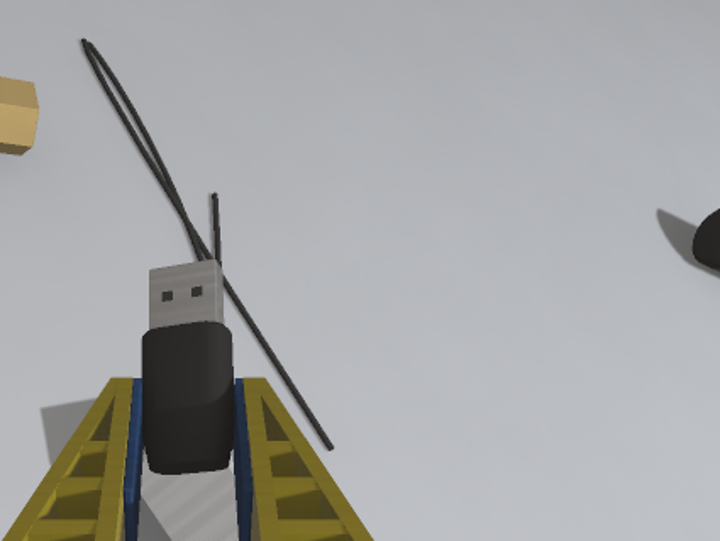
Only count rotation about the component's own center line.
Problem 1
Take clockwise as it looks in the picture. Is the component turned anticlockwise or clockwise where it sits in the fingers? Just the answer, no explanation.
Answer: anticlockwise
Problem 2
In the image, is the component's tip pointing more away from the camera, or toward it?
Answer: away
